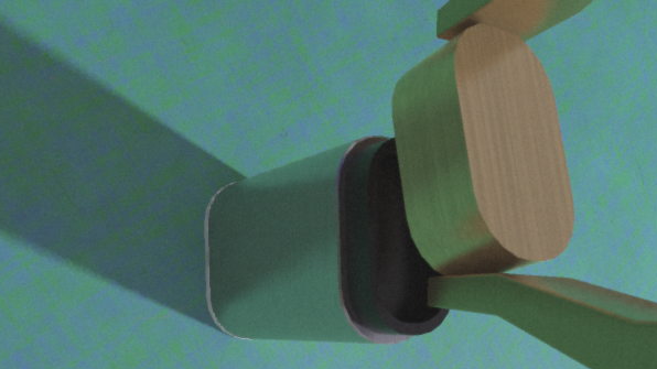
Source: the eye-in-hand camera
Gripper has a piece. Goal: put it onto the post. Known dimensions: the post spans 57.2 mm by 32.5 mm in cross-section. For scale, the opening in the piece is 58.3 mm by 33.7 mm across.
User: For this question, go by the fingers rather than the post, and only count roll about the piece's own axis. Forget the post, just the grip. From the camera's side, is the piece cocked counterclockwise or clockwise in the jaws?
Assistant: counterclockwise

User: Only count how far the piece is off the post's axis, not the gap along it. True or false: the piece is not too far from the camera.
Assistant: False

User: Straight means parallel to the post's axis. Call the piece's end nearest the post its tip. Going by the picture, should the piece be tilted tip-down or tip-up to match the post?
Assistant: tip-up

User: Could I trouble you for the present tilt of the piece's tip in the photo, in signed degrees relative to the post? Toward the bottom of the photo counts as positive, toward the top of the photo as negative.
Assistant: +9.2°

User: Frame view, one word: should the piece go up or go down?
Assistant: down

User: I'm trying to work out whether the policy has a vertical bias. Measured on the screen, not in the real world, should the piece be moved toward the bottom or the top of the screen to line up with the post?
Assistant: Bottom
